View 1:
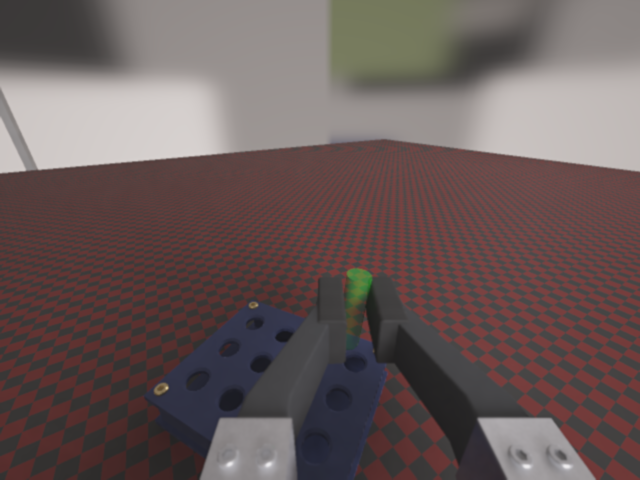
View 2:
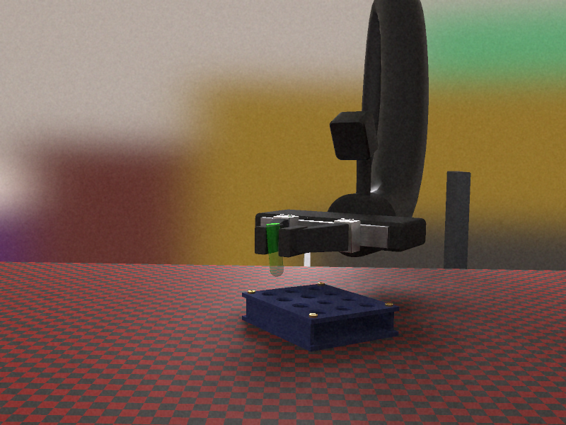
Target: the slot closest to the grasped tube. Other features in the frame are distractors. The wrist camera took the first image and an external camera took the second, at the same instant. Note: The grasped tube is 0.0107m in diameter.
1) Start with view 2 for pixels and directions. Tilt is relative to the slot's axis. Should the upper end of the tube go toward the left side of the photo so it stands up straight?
No
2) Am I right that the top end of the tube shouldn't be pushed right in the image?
No
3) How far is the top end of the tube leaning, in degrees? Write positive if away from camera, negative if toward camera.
+2°
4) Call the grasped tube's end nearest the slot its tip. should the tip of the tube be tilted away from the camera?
yes
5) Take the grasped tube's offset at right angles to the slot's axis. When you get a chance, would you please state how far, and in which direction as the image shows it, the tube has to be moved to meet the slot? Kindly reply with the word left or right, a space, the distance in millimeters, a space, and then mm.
left 6 mm
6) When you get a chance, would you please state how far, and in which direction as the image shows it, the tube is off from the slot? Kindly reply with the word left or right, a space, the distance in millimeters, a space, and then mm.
right 6 mm
